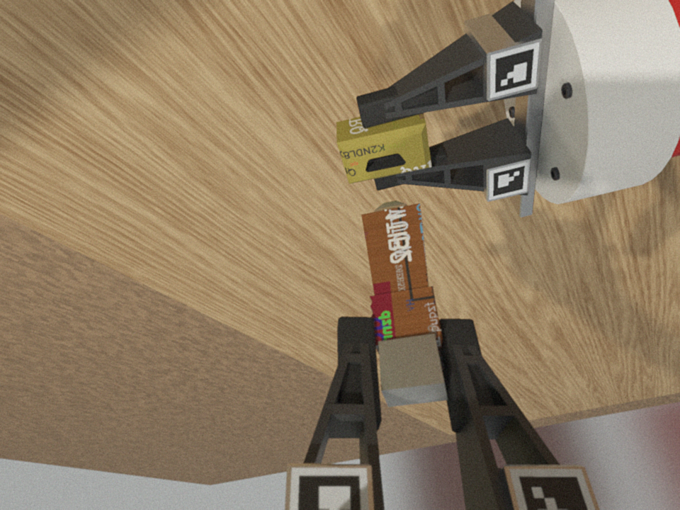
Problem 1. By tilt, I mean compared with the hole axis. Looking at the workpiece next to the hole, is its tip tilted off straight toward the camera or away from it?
Its tip is tilted off toward the camera.
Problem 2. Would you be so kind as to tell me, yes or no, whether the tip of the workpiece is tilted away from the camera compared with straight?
No
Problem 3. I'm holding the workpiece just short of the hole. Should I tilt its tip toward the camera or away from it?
Away from the camera.
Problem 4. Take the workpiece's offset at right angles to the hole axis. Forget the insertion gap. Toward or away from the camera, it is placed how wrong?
Too far away from the camera
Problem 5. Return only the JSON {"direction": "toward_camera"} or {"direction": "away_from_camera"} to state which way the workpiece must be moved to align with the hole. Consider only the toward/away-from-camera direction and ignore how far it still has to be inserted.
{"direction": "toward_camera"}
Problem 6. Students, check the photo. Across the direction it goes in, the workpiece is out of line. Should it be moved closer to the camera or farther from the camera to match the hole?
Closer
